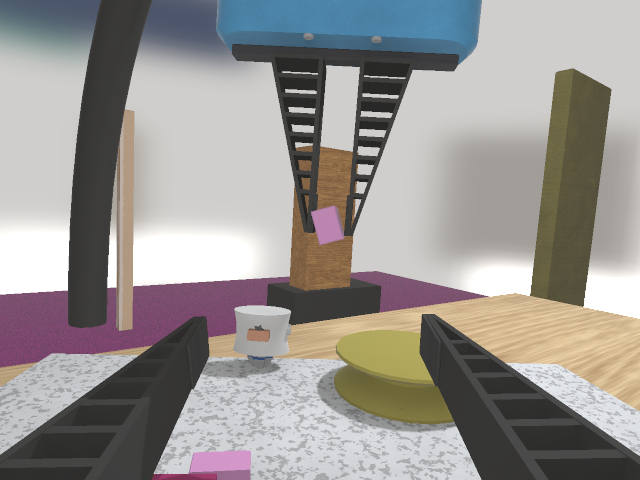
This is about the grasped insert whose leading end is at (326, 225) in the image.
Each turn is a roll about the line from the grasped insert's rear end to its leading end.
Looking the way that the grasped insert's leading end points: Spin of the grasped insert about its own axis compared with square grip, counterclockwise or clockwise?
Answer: clockwise
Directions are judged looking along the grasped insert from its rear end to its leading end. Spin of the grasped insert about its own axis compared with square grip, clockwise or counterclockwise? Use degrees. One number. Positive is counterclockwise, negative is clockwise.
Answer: -20
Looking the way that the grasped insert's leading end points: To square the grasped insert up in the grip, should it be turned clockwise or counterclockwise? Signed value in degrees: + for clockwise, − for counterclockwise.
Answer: -20
